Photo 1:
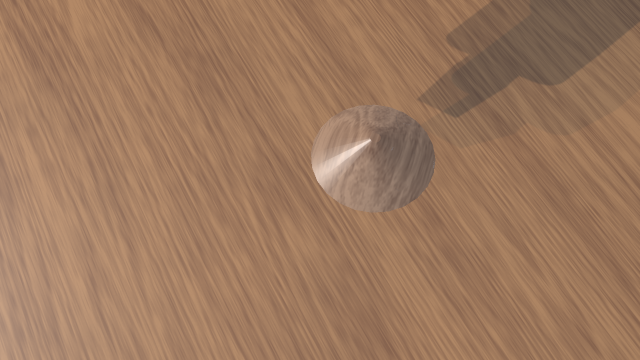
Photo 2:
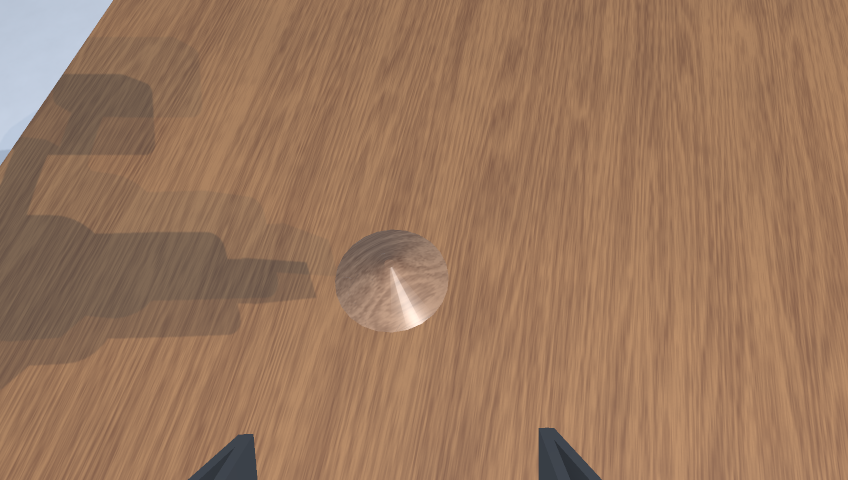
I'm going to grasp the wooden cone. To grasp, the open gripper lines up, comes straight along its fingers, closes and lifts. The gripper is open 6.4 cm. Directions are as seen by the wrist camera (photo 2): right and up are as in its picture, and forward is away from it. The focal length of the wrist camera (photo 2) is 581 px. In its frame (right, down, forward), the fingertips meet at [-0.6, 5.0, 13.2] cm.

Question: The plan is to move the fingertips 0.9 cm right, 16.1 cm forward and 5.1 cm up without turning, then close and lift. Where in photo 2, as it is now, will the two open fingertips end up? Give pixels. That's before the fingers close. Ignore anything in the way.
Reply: [366, 240] and [493, 237]

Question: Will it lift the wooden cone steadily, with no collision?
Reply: No.
